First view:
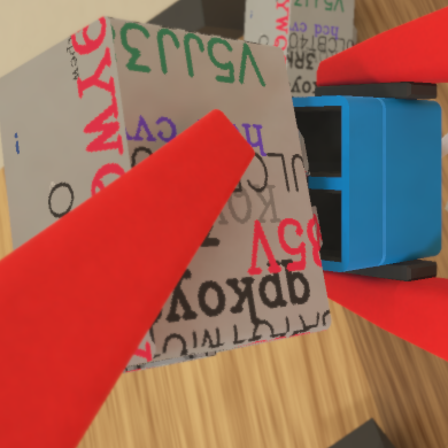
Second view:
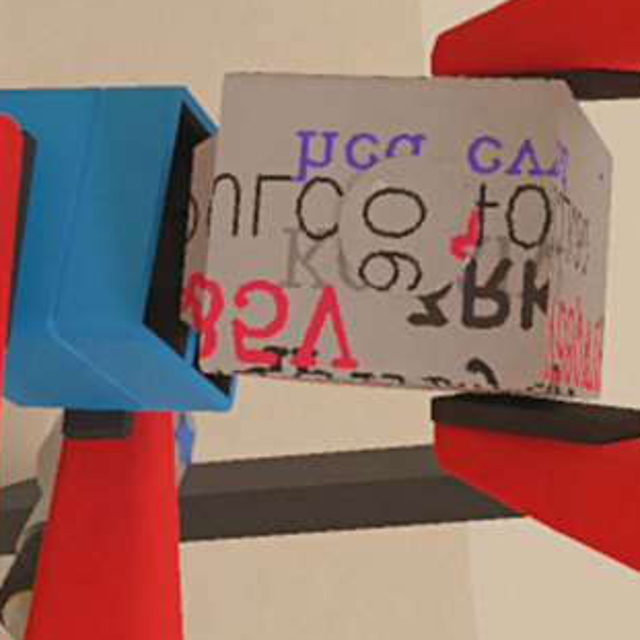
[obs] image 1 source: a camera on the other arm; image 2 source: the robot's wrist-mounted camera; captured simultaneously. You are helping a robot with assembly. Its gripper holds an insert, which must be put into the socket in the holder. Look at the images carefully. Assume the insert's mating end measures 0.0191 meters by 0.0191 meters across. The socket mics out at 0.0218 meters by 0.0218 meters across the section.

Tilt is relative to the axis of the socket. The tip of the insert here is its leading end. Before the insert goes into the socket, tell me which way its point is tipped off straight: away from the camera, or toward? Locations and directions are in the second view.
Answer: Toward
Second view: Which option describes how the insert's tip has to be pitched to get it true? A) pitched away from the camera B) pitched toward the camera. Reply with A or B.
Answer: A
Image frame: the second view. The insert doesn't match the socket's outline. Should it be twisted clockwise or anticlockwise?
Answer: clockwise
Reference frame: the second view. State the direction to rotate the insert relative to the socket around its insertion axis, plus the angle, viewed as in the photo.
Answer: clockwise, 16°
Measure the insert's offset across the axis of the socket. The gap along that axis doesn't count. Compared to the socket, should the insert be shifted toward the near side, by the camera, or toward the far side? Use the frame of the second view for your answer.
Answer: Toward the far side, 3.0 mm.
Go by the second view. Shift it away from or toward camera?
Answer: Away
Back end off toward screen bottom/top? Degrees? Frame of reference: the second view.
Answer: Toward screen bottom, 2°
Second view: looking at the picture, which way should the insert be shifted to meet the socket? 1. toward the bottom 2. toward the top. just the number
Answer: 1
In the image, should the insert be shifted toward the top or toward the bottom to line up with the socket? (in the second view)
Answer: Toward the bottom
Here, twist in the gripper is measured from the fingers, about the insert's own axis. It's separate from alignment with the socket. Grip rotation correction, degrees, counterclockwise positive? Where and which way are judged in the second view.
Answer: +9°
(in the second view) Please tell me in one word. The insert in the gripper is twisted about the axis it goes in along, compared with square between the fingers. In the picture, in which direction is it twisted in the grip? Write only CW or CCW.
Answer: CW
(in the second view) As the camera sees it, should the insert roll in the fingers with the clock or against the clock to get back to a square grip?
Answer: against the clock
